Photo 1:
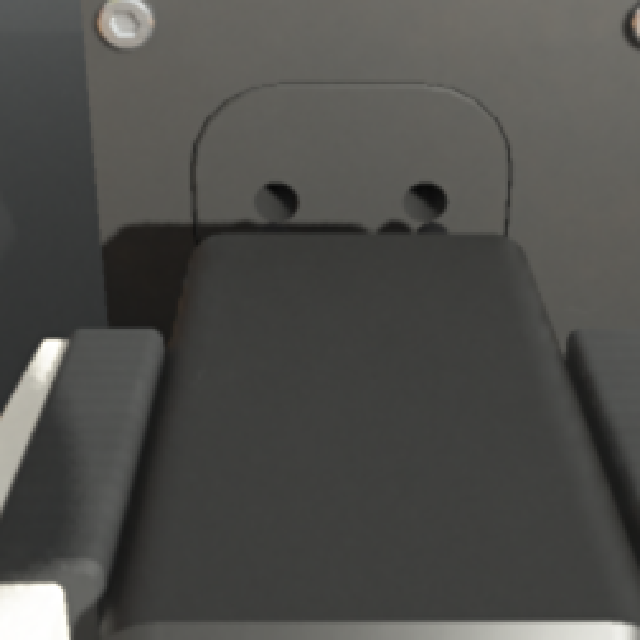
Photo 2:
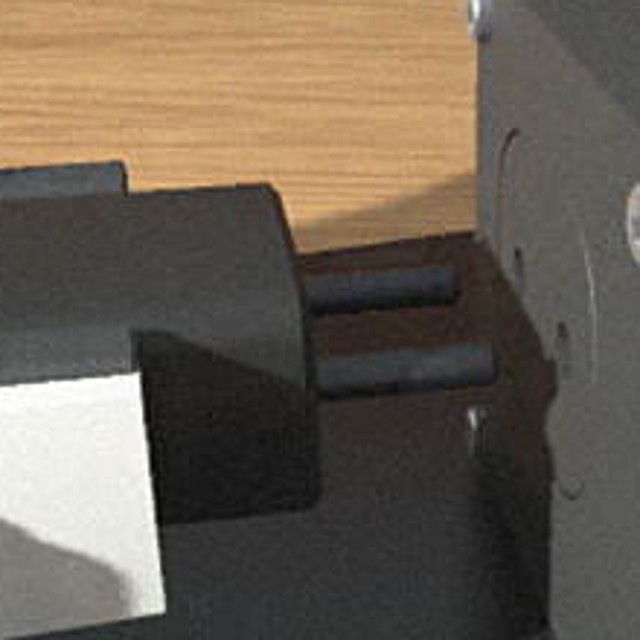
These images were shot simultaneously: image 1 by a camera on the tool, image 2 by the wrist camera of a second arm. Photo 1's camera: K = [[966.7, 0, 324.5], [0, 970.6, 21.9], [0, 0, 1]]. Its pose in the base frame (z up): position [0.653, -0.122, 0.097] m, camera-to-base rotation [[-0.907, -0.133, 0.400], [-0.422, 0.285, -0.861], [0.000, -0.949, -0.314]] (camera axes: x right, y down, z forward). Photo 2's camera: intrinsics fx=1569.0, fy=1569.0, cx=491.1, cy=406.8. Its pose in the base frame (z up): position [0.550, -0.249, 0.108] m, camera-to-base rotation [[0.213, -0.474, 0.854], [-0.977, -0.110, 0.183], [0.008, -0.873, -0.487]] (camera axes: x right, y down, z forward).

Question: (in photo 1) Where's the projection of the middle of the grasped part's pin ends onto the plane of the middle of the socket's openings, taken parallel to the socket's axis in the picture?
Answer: (351,206)
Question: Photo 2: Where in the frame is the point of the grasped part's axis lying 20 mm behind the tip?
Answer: (282,339)
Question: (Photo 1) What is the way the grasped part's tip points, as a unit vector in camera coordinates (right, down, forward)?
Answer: [0.00, -0.31, 0.95]
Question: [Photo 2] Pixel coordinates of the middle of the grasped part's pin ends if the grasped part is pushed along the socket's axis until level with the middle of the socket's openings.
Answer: (540,315)
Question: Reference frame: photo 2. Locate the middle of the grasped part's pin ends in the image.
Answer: (474,321)
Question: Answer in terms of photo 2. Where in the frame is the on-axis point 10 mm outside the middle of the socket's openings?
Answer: (447,318)
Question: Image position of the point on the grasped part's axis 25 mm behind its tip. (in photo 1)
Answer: (359,372)
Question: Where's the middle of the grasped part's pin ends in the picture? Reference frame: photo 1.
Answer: (352,235)
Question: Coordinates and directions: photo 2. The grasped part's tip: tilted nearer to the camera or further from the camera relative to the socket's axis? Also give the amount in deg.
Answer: 0 degrees
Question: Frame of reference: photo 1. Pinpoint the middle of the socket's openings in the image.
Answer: (350,202)
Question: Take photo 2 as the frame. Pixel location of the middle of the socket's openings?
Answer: (540,310)
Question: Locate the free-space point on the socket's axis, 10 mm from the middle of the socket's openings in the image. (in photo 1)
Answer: (353,244)
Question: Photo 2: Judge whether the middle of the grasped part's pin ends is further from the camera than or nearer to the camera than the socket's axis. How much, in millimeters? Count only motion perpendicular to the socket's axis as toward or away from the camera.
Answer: 0.3 mm further
